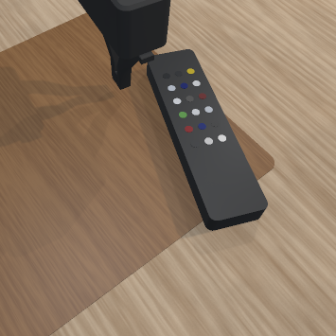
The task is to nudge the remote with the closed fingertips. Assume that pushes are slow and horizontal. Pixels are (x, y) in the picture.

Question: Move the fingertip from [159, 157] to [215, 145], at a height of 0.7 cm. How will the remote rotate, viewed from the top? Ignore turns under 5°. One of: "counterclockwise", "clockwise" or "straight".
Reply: counterclockwise
